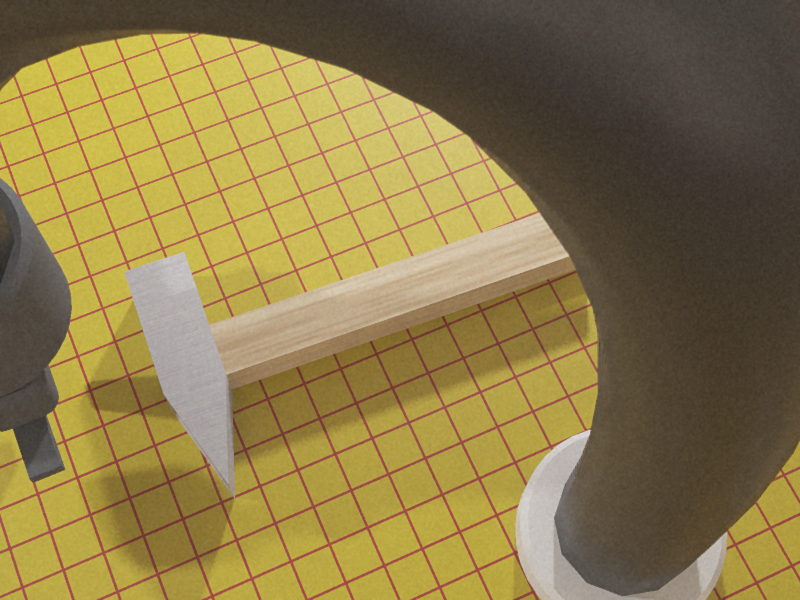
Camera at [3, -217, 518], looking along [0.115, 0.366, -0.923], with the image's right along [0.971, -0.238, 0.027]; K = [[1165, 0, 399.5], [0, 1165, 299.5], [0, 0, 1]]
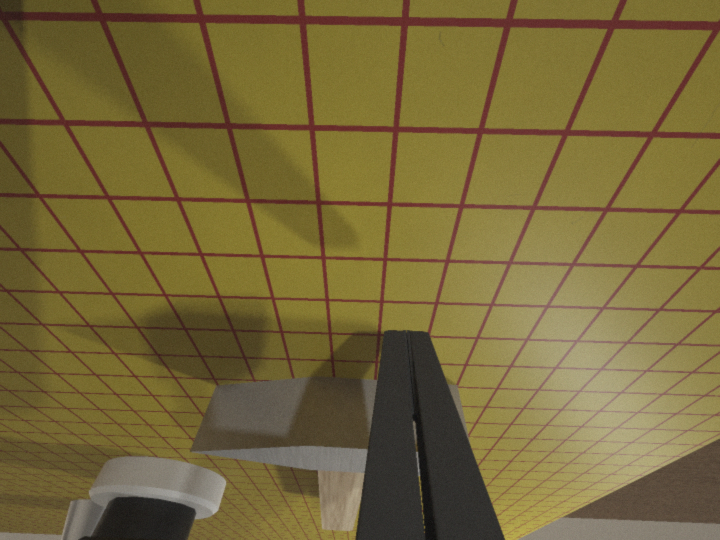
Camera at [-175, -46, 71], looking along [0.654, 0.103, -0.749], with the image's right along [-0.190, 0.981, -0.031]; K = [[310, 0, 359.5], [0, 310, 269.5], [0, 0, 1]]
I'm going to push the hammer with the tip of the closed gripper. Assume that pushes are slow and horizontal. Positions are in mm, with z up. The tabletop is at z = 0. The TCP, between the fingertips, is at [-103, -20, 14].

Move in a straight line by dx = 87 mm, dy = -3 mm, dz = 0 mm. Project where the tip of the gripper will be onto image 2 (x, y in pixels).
[346, 440]

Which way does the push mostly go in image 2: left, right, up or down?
down

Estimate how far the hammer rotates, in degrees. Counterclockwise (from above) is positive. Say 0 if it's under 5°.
0
